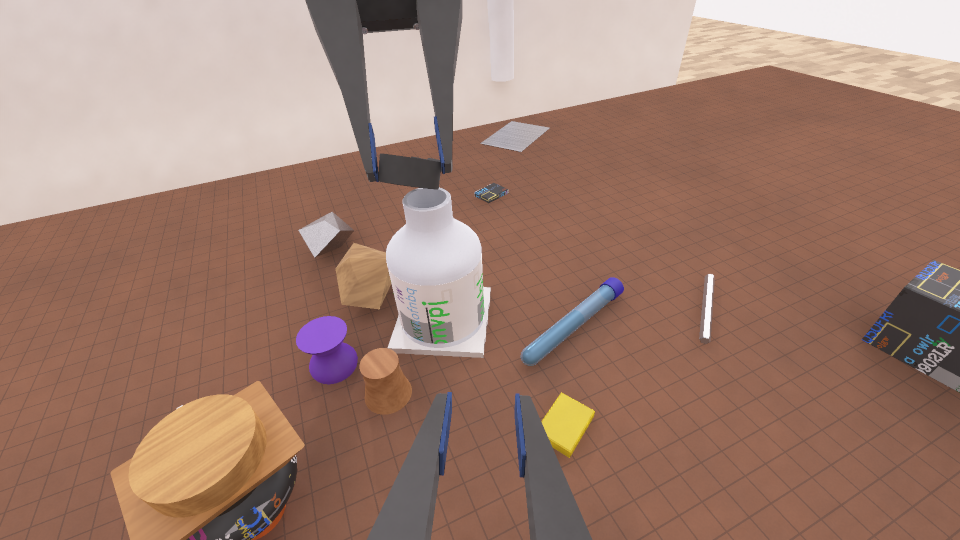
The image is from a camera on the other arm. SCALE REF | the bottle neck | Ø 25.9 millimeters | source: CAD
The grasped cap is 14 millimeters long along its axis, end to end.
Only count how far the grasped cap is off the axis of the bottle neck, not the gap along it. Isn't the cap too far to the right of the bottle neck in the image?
No
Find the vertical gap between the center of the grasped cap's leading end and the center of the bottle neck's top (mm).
10 mm
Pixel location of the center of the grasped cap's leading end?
(408, 185)
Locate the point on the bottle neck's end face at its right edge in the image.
(449, 194)
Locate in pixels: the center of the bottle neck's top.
(426, 197)
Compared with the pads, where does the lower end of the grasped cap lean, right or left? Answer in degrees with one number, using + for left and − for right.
14.5
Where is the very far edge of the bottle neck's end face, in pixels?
(424, 186)
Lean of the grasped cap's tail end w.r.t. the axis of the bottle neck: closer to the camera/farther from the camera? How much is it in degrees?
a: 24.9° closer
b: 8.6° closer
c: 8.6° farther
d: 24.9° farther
d
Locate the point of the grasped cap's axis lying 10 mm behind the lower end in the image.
(410, 165)
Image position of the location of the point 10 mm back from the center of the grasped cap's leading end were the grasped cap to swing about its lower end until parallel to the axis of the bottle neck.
(405, 166)
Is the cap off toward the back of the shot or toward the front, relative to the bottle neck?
Toward the front
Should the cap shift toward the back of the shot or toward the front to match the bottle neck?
Toward the back
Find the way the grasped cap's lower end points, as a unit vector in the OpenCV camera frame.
[-0.14, 0.96, 0.22]
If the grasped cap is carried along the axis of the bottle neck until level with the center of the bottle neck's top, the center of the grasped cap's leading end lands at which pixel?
(411, 201)
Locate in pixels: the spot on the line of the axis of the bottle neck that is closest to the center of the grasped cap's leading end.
(424, 181)
